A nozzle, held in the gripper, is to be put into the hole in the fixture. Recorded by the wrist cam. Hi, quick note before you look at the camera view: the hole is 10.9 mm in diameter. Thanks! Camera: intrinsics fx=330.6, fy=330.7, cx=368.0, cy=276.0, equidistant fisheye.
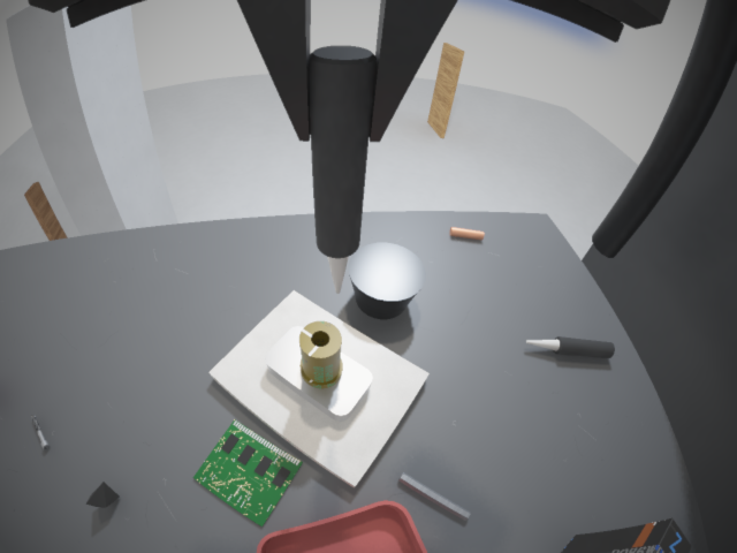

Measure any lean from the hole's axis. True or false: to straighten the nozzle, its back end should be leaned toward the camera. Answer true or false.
false
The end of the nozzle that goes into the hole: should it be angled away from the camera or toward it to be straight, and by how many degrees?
Toward the camera, 5°
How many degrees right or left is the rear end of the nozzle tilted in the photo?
2° left.
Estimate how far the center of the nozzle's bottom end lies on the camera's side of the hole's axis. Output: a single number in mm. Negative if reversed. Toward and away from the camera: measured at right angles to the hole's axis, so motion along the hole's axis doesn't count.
1
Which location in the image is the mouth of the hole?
(320, 338)
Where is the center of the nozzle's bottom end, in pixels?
(338, 291)
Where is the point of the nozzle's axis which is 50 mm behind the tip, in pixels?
(338, 211)
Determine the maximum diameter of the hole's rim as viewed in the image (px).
19 px
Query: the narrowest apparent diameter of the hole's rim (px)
16 px
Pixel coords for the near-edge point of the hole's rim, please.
(320, 347)
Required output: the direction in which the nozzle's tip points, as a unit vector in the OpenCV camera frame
[-0.07, 0.59, 0.80]
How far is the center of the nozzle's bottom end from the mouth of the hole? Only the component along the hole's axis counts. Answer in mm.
44 mm
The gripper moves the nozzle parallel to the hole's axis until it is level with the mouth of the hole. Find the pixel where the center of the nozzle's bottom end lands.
(335, 340)
